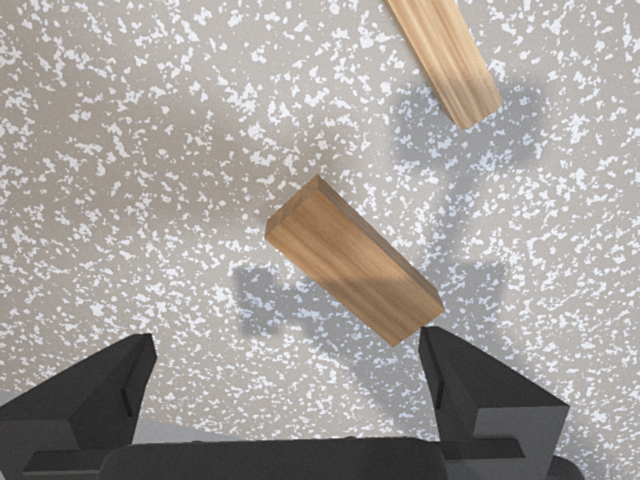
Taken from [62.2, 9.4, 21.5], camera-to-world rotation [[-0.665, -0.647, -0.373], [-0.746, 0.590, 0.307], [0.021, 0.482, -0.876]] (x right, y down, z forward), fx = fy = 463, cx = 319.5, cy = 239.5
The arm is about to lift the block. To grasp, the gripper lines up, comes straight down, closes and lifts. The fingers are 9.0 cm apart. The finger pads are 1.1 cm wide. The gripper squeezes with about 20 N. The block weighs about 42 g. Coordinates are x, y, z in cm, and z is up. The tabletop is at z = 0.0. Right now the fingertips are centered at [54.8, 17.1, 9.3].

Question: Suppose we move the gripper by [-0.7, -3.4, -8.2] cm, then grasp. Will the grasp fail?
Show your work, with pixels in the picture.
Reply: Open fingertips: [262, 199] and [449, 195]
Their height above the table: 1.1 cm
Way in: clear.
The fingers overlap it by 0.9 cm from their tips.
They meet a corner or a slope.
That's too steep for friction to hold.
Answer: Yes

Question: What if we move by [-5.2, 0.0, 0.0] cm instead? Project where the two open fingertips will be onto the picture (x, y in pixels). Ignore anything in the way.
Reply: [264, 422] and [498, 415]

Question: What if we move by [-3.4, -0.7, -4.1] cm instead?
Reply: [254, 316] and [457, 311]

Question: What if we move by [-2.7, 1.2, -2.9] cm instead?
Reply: [207, 349] and [419, 343]

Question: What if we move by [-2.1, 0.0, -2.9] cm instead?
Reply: [217, 325] and [434, 320]

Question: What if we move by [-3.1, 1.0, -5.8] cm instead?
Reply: [226, 310] and [413, 306]

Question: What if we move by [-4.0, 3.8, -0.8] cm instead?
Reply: [180, 433] and [397, 428]
